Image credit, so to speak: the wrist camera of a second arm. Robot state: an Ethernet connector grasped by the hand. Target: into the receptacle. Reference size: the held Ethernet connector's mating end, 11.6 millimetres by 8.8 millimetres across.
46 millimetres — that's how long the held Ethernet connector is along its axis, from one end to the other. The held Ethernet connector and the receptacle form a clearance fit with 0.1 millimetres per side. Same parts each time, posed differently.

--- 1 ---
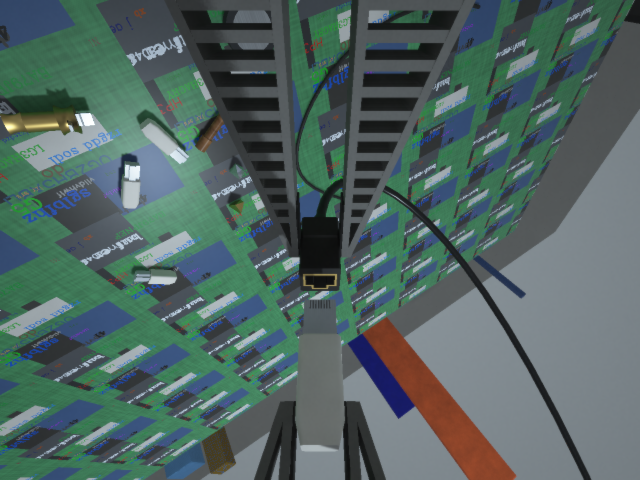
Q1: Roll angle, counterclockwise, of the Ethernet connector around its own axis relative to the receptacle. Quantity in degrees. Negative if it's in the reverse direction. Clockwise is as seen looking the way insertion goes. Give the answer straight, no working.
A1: 0.0
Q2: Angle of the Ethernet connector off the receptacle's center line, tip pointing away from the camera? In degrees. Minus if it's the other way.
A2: 0.0

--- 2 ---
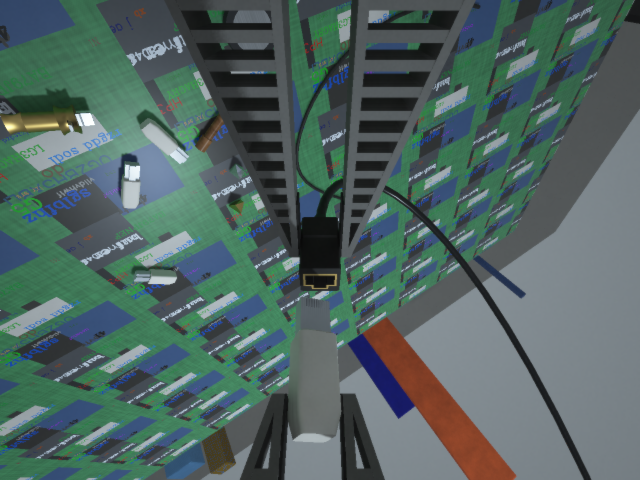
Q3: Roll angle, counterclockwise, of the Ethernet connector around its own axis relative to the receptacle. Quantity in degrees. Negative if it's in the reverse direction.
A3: -20.1
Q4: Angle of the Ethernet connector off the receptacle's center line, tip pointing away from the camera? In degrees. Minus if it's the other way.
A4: 1.5

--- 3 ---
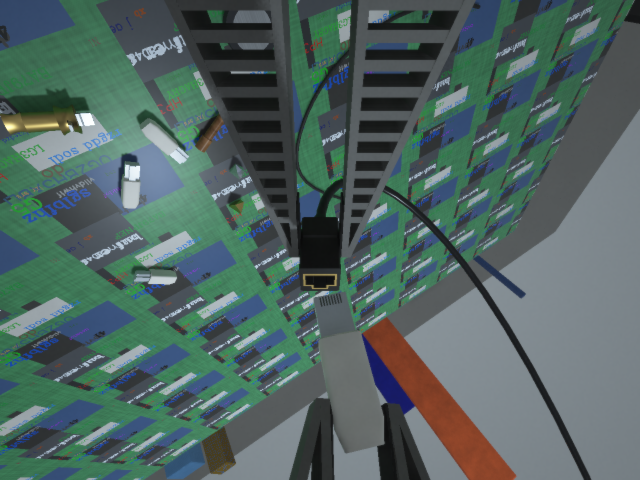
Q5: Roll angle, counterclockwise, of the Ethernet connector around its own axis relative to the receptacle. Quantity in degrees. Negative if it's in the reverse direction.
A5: 1.7
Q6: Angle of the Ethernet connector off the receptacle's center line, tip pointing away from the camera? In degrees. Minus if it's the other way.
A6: -8.4

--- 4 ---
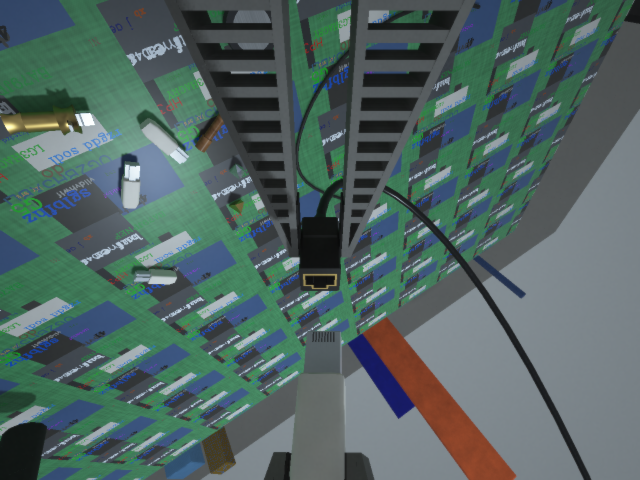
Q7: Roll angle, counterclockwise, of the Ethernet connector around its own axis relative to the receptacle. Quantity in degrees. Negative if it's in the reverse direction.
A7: 5.6
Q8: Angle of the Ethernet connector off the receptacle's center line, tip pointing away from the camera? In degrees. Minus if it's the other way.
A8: 0.1

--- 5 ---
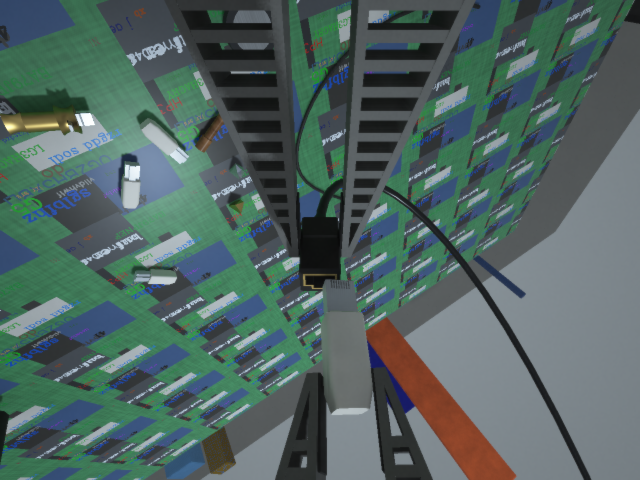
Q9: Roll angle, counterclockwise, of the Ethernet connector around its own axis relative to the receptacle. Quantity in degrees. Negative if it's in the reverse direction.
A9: -10.1
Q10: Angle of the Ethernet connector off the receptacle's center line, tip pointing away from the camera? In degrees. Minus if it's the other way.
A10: -3.8

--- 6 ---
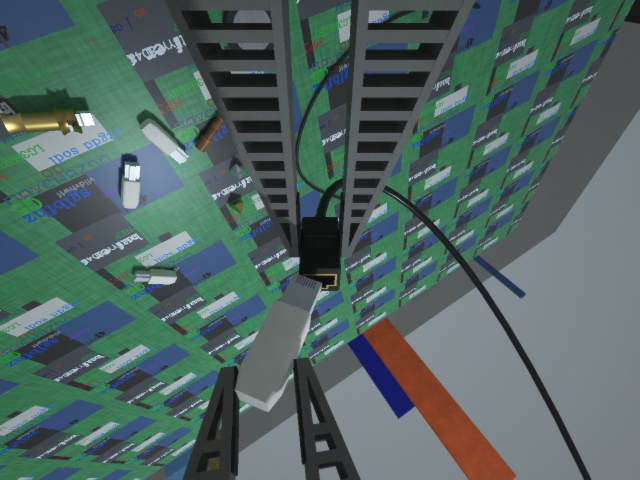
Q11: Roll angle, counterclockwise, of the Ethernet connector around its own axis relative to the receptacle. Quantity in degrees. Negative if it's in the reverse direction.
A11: -4.9
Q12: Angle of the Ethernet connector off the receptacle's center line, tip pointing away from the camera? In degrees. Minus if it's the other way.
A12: 0.6

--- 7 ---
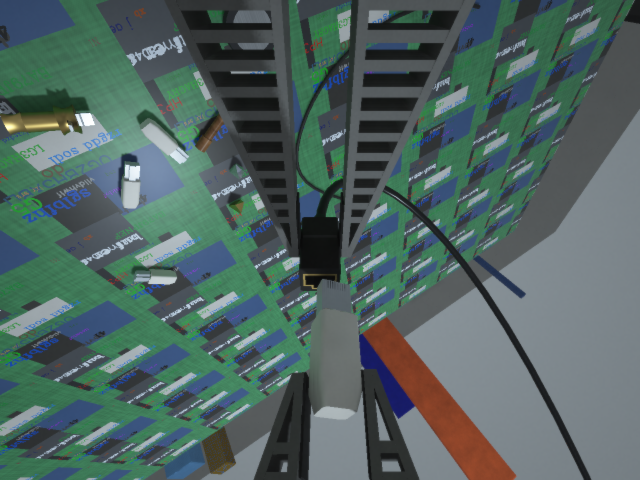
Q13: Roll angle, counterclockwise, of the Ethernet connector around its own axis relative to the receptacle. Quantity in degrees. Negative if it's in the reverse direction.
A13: -18.7
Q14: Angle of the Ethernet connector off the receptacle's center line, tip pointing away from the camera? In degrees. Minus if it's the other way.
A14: 2.4

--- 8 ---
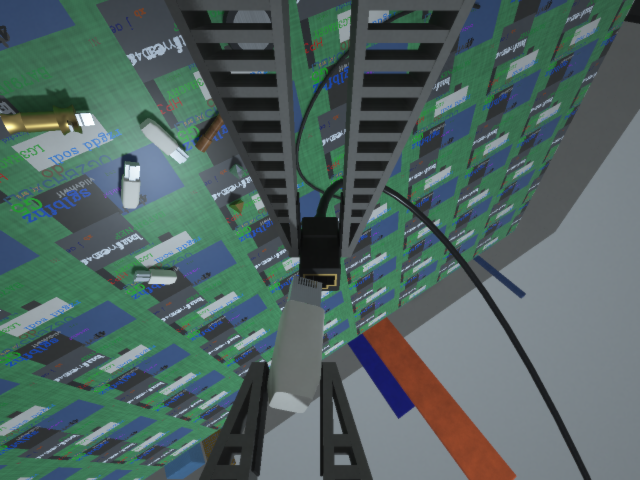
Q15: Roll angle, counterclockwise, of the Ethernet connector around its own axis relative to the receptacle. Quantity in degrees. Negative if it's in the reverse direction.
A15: -17.6
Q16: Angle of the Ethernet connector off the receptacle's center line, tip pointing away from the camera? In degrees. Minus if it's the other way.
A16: 9.4
